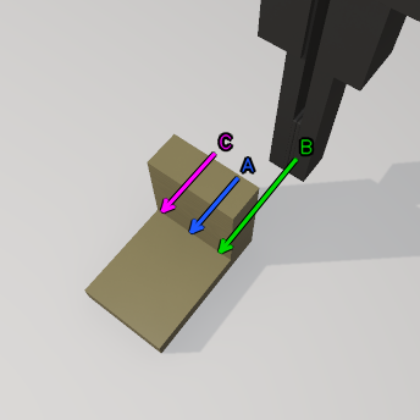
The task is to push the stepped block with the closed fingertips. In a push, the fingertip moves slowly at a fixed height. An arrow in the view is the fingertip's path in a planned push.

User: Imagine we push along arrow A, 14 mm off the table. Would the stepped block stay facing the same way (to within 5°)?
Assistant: Yes
